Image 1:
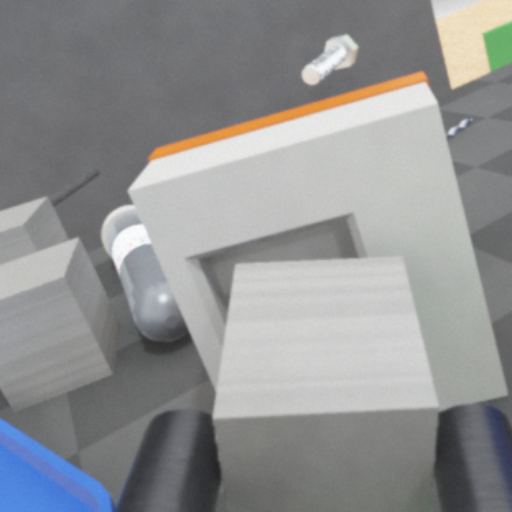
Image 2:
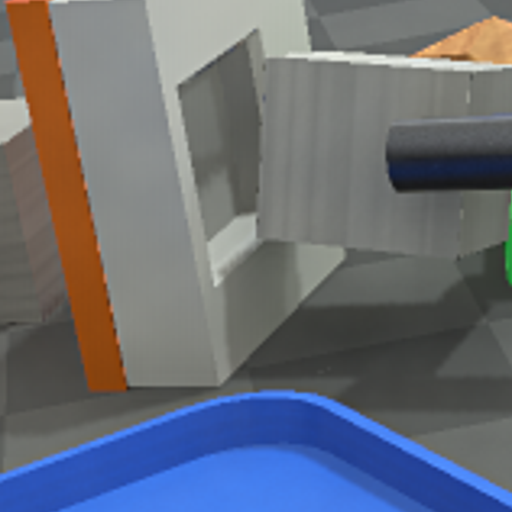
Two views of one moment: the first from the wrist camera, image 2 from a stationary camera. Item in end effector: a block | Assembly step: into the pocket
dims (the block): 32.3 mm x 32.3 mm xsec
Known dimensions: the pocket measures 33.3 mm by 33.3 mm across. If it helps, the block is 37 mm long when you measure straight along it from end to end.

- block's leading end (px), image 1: [321, 324]
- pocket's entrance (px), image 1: [294, 309]
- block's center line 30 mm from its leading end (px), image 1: [327, 446]
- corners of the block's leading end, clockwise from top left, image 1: [235, 263], [402, 256], [398, 379], [249, 386]
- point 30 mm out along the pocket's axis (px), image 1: [285, 402]
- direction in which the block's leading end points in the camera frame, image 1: [-0.04, -0.48, 0.88]
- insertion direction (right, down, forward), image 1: [0.00, -0.36, 0.93]
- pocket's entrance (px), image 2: [237, 154]
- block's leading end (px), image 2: [293, 141]
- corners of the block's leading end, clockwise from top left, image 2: [265, 55], [328, 51], [318, 221], [255, 238]
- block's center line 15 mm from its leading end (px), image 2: [370, 148]
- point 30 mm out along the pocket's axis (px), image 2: [391, 147]
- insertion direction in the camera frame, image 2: [-0.92, 0.00, 0.38]
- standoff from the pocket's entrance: 8.5 mm
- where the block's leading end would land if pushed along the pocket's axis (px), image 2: [250, 143]
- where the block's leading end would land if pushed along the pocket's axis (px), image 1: [322, 302]
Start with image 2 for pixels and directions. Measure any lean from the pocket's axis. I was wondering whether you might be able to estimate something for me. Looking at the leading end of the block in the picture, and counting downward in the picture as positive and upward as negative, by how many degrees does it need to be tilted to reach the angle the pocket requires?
+7.1°
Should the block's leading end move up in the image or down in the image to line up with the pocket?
down
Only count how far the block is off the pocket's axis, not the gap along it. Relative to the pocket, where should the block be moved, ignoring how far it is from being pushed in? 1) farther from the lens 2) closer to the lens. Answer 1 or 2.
2
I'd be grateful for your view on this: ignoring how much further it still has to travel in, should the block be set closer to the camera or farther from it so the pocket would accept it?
closer
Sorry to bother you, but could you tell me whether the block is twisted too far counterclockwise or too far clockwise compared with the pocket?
Clockwise
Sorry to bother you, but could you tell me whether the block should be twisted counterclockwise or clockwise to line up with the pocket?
Counterclockwise
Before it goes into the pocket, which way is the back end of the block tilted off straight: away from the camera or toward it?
The back end is tilted 2.9° away from the camera.
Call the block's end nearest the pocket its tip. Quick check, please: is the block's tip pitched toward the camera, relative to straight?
Yes
